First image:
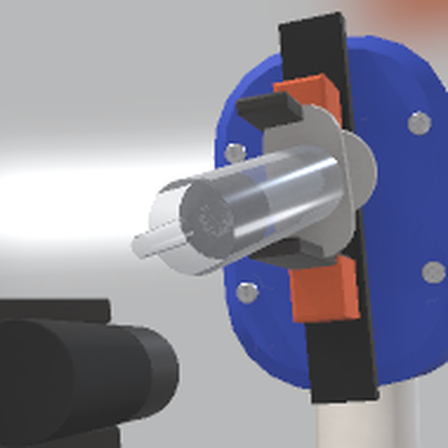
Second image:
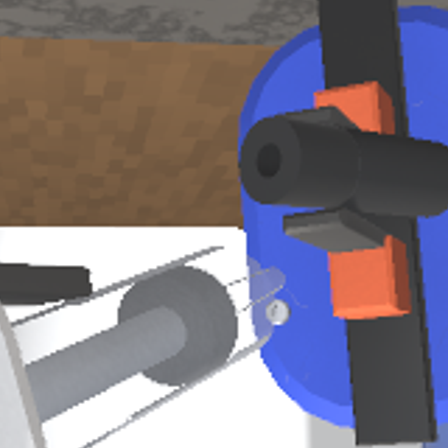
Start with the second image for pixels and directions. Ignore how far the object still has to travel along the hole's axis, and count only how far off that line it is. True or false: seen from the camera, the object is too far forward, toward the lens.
True
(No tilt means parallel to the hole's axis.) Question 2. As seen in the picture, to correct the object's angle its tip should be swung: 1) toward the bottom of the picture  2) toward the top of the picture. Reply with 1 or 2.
1
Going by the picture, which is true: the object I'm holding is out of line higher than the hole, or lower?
lower
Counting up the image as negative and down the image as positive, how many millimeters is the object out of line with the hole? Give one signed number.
+16.6 mm
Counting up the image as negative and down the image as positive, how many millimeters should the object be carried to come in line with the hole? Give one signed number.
-16.6 mm
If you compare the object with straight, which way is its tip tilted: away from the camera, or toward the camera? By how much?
Away from the camera, 19 degrees
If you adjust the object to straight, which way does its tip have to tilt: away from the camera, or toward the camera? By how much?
Toward the camera, 19 degrees
